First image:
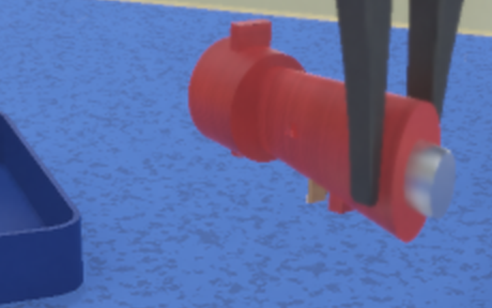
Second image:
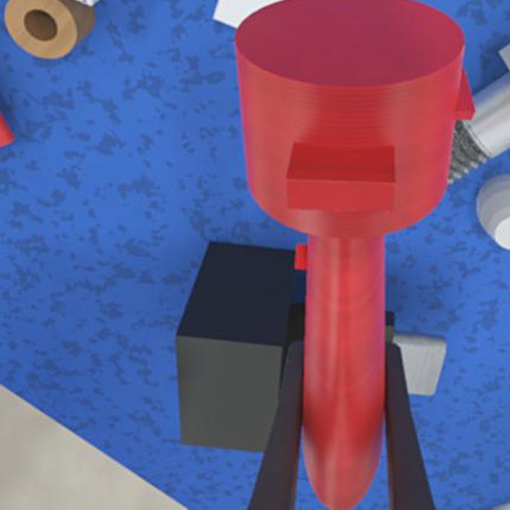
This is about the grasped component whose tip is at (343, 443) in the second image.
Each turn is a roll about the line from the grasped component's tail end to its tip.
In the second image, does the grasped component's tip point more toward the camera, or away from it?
away
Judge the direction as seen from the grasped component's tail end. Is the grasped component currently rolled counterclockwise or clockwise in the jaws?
clockwise
